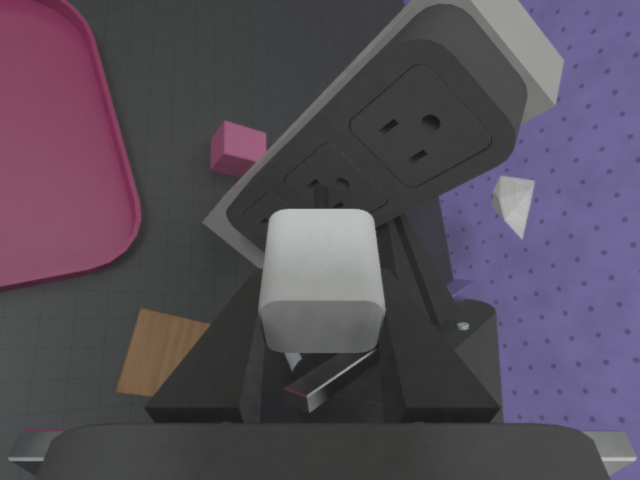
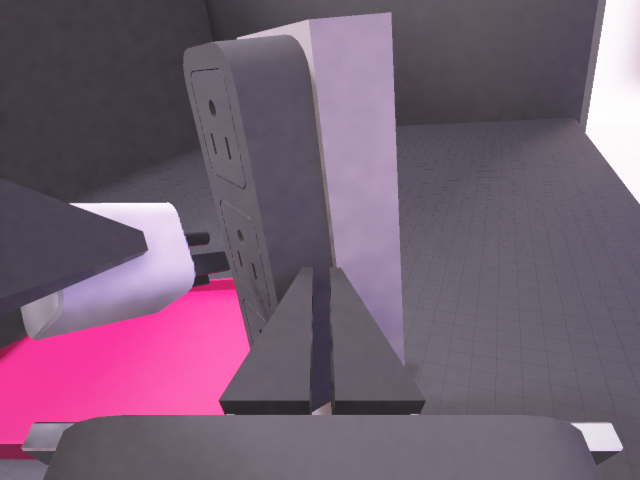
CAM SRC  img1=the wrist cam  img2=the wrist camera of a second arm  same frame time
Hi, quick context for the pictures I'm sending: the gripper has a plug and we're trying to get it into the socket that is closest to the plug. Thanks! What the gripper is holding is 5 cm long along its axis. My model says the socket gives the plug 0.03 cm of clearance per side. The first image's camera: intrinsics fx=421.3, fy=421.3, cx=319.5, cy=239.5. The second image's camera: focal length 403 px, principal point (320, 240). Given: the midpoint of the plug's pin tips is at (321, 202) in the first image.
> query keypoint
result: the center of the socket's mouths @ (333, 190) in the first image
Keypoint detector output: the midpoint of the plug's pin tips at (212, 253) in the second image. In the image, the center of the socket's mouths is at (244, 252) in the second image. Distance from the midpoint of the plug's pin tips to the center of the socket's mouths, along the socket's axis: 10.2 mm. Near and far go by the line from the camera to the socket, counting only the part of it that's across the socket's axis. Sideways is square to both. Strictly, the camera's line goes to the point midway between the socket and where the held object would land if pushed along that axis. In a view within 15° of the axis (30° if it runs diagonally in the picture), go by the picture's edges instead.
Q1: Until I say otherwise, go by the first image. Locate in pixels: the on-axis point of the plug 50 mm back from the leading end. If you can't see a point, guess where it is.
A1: (321, 327)
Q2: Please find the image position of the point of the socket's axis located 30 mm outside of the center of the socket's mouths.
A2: (296, 249)
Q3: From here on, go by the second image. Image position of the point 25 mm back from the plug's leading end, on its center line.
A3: (137, 262)
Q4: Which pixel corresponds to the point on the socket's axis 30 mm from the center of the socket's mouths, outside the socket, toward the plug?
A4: (155, 284)
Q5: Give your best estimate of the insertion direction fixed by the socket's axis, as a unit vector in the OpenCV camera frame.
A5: [0.84, -0.32, 0.45]
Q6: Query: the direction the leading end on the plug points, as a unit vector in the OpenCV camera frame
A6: [0.65, -0.08, 0.76]
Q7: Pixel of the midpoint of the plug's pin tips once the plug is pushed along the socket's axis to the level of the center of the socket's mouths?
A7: (240, 243)
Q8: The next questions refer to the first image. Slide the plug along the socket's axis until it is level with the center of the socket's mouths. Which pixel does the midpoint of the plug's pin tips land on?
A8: (333, 183)
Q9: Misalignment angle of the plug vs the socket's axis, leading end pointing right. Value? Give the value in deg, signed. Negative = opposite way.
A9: -21
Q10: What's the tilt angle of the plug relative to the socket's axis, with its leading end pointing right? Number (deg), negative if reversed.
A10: -21
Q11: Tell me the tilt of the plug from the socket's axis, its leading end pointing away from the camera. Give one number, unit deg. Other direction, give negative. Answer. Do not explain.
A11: 15
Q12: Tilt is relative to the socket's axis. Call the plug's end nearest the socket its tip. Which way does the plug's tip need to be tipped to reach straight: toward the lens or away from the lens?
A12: Toward the lens, by 15°.
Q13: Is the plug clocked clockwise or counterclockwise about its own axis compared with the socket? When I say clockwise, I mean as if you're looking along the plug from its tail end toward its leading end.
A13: counterclockwise
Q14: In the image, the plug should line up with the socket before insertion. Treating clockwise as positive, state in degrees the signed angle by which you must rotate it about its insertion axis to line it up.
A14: +38°
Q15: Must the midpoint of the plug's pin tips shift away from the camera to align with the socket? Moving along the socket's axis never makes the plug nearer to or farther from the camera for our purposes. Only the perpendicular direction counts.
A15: yes
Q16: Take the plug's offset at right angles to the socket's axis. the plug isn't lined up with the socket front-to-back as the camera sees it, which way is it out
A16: forward, toward the camera
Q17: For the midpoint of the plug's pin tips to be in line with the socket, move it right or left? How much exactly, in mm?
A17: right, 1.3 mm
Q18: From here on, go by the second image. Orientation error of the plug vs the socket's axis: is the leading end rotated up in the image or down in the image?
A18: down
